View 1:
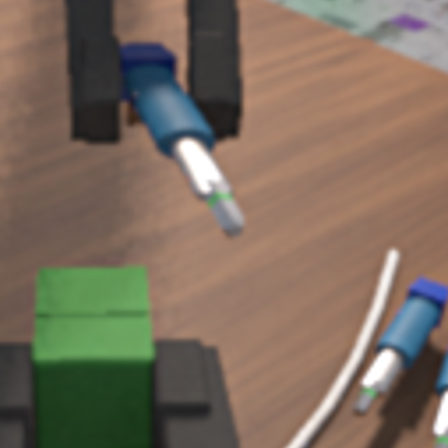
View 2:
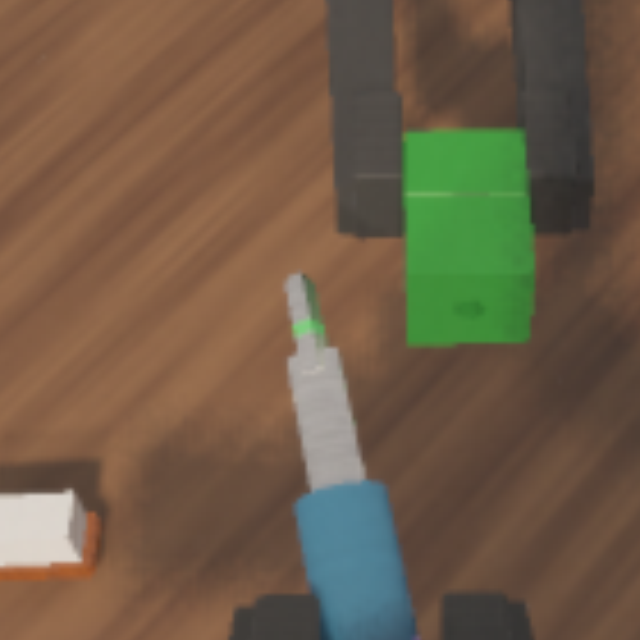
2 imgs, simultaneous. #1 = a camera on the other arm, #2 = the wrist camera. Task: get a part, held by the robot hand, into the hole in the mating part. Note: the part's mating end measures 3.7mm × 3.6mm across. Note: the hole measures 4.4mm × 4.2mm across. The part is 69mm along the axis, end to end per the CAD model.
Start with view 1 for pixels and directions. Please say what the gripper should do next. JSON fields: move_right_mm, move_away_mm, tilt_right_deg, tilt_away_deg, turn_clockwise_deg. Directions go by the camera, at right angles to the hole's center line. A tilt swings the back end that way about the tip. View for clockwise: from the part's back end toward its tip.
{"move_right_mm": -22.7, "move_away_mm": 9.7, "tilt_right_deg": 10, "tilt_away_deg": 1, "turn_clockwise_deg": 4}
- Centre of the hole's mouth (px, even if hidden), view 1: (92, 314)
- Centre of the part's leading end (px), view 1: (235, 230)
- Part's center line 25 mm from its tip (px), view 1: (194, 158)
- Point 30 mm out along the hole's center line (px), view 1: (91, 218)
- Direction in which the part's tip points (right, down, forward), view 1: [0.19, 0.31, -0.93]
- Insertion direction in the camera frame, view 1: [0.02, 0.31, -0.95]
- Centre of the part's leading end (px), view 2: (297, 278)
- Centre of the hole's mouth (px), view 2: (469, 309)
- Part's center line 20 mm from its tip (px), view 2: (324, 417)
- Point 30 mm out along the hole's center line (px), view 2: (481, 521)
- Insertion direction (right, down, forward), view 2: [-0.01, -0.76, 0.65]
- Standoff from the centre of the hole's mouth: 0.3 cm
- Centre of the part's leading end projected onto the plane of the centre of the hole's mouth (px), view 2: (297, 257)
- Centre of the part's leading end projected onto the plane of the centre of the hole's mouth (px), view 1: (237, 241)
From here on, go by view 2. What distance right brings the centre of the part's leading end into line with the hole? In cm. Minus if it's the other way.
2.2
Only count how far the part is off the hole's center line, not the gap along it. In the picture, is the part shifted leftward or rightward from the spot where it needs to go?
It's shifted leftward.
